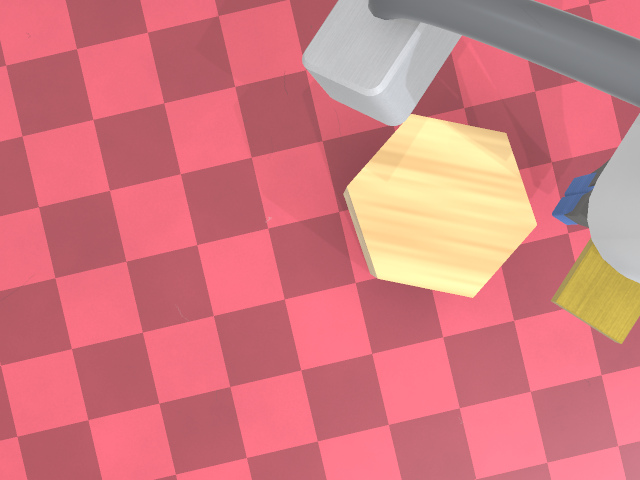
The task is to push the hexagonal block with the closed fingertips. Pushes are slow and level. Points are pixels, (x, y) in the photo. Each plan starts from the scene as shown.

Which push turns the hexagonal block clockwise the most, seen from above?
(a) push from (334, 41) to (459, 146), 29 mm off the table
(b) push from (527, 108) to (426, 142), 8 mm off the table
(a)

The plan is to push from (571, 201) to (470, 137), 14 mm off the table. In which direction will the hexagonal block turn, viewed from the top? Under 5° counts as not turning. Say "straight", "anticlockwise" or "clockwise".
anticlockwise

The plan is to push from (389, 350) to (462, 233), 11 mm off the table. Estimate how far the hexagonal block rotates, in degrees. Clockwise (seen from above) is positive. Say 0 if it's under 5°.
-32

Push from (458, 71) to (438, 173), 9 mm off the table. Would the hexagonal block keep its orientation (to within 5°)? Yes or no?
Yes

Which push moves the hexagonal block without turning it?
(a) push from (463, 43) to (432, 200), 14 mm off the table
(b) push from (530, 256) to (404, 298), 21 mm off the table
(a)
